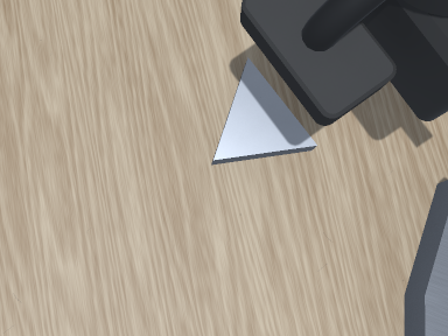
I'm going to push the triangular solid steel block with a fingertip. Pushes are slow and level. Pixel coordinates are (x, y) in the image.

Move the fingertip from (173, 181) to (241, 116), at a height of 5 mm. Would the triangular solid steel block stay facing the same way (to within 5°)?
Yes.
